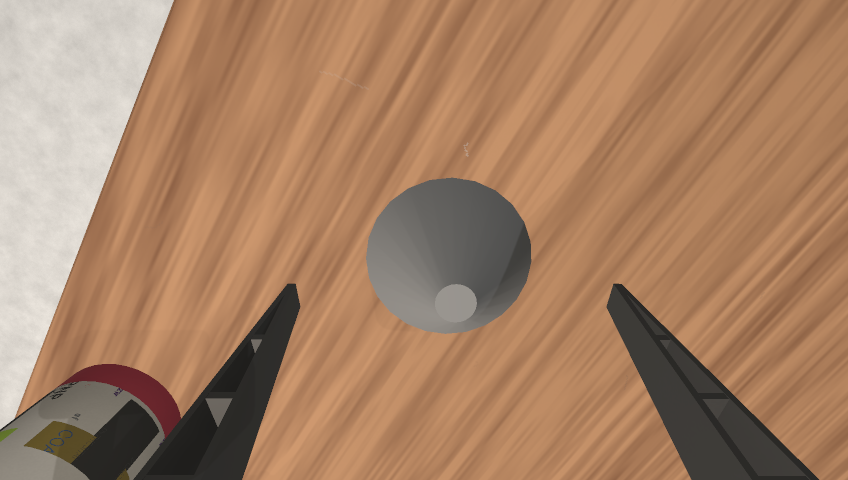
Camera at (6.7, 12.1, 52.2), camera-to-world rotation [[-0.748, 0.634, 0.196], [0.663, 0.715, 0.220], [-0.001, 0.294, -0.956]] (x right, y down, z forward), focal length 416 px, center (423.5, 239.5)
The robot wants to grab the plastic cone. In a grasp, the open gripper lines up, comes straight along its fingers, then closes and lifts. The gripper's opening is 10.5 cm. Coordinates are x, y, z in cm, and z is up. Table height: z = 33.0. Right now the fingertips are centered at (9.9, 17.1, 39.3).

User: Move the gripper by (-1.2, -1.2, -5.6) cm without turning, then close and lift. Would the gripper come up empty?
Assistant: Yes

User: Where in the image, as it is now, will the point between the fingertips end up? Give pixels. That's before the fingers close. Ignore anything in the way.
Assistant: (448, 209)

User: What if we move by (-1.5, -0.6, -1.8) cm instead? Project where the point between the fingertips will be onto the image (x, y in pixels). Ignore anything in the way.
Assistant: (469, 238)

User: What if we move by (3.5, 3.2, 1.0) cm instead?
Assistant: (439, 432)

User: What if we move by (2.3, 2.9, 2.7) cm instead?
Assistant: (464, 444)

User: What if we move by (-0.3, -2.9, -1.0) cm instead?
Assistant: (403, 218)

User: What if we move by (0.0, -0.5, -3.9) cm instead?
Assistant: (439, 247)

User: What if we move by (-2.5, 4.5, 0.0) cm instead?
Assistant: (591, 341)

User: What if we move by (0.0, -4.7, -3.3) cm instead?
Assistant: (370, 177)
